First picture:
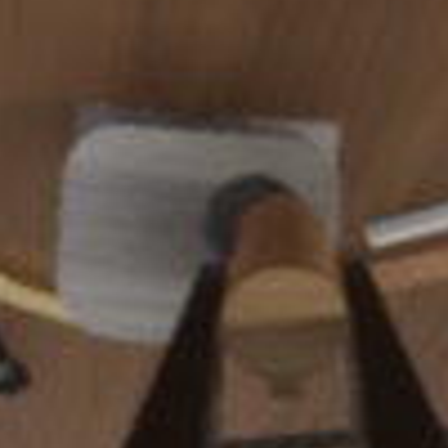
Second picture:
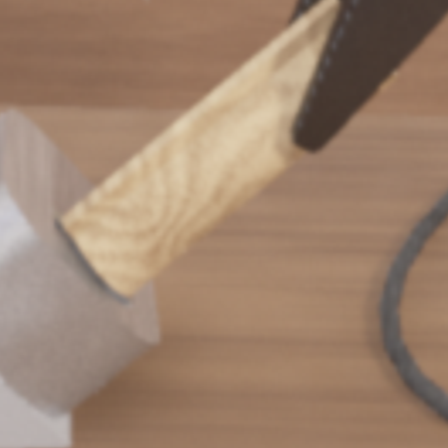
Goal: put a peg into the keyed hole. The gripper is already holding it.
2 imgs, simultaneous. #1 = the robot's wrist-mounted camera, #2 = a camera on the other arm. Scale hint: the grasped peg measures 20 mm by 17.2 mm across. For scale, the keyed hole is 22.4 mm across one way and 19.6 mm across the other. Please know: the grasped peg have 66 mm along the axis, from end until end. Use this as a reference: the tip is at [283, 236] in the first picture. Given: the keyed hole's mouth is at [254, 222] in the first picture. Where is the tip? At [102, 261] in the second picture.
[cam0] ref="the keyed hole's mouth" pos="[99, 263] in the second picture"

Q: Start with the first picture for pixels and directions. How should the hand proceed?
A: Tilt the peg's rear end 3° to the right, pivoting on its tip. Roll it 5° clockwise, as seen from its rear end. Move the peg 5.7 mm to the left and 2.6 mm toward the top of the picture. Then push it straight in.
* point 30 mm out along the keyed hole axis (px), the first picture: [258, 253]
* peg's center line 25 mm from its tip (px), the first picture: [283, 263]
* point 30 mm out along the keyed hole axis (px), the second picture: [217, 169]
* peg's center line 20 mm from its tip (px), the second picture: [181, 196]
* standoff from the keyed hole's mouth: 2.3 mm
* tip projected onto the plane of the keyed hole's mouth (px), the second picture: [93, 268]
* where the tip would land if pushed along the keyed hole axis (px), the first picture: [283, 234]
